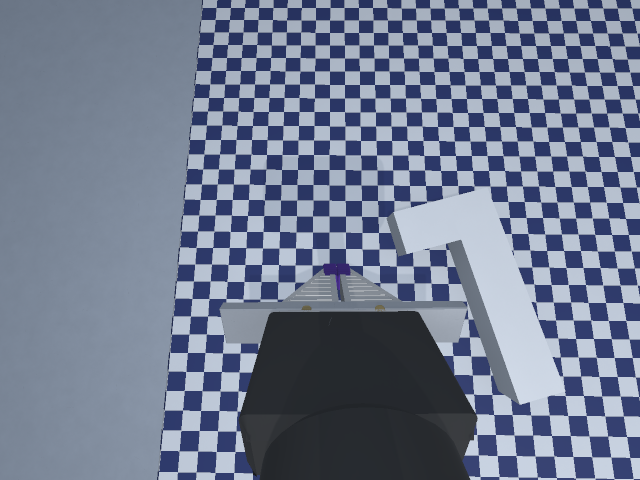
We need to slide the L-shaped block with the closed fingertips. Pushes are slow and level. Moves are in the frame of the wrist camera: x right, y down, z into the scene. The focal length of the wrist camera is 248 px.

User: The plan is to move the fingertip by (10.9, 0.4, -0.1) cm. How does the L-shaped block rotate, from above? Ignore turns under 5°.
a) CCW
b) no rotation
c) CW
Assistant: b

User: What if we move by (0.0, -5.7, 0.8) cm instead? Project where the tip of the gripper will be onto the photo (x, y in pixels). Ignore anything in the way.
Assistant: (335, 189)
